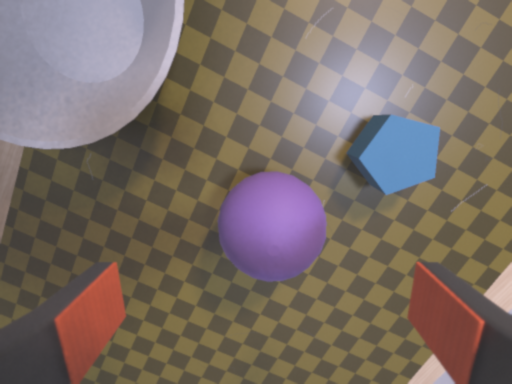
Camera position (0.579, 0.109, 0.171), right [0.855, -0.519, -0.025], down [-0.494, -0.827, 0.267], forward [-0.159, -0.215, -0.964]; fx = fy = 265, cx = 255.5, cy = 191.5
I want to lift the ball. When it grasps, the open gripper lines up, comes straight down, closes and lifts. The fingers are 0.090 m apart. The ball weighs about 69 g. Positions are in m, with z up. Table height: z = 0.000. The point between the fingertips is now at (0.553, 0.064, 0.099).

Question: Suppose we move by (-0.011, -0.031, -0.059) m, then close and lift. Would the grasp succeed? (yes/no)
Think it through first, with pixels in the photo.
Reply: Open fingertips: (194, 274) and (356, 275)
Their height above the table: 0.040 m
Way in: clear.
The fingers overlap it by 0.015 m from their tips.
They meet a corner or a slope.
That's too steep for friction to hold.
Answer: no

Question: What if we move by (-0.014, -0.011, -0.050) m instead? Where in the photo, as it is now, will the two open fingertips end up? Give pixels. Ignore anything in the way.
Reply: (163, 257) and (339, 257)

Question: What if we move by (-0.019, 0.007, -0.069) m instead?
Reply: (149, 220) and (308, 219)
